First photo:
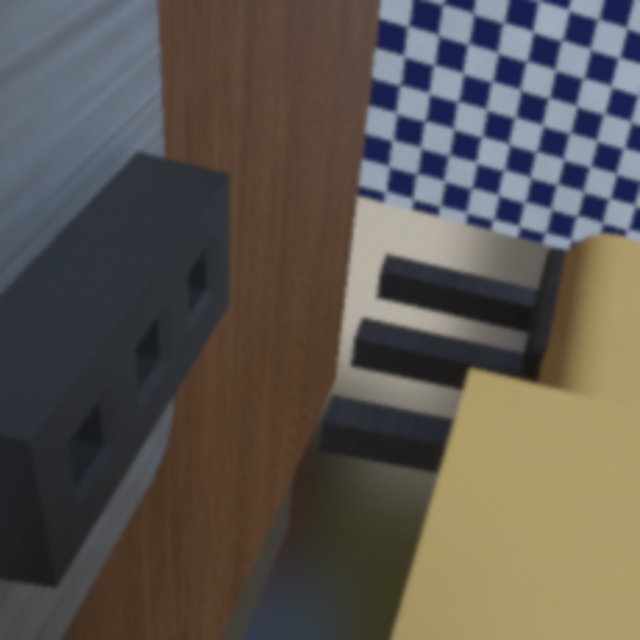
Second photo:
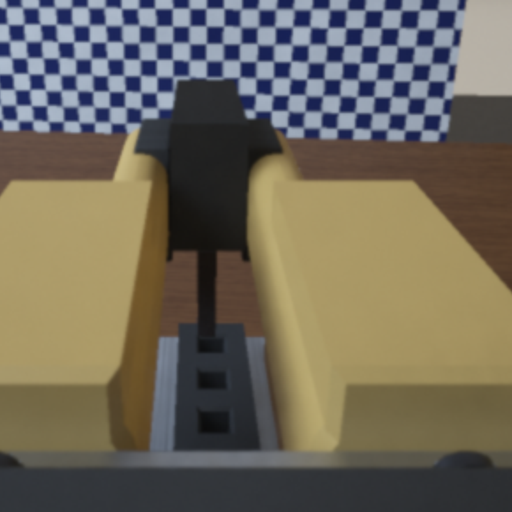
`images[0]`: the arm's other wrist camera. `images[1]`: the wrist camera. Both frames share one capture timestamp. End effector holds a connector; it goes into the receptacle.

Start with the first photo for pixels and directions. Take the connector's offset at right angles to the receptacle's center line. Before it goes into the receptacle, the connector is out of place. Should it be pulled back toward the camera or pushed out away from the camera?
Pulled back
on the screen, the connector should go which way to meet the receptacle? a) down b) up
a
